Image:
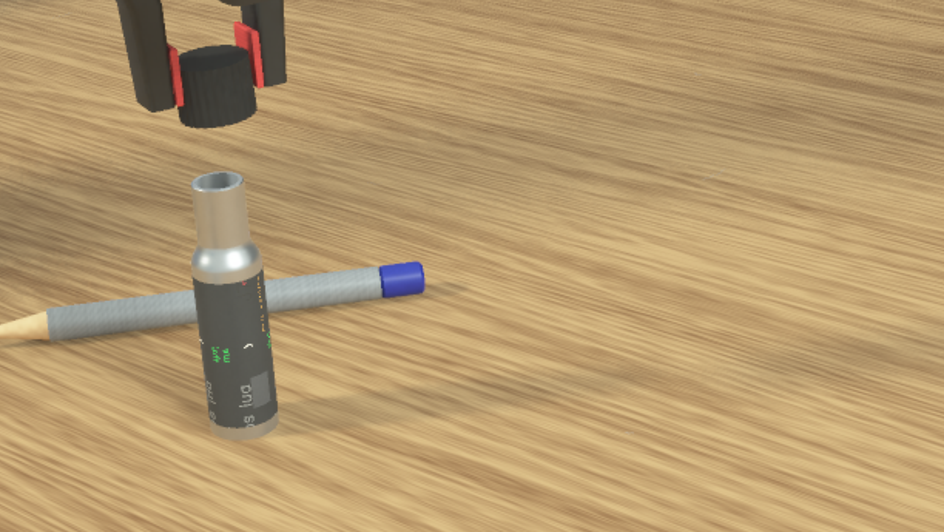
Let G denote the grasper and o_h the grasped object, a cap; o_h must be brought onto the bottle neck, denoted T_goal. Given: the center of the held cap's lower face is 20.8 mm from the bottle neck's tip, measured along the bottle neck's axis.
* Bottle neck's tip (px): (217, 181)
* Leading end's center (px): (218, 114)
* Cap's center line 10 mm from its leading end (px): (212, 79)
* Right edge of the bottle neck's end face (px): (243, 178)
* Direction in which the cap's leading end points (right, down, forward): [0.11, 0.92, 0.38]
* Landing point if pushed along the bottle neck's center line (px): (226, 185)
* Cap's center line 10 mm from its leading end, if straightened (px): (214, 78)
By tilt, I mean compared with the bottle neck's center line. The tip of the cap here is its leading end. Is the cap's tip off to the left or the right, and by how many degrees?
The right, 3°
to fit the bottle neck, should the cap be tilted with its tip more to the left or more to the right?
left
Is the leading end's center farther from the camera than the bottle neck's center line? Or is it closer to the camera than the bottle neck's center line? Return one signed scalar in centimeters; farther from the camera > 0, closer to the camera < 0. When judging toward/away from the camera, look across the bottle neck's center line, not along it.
-0.4
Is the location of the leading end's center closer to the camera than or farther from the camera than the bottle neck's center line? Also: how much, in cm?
0.4 cm closer
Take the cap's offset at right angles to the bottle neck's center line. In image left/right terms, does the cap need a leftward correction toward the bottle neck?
Yes
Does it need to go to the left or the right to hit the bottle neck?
left
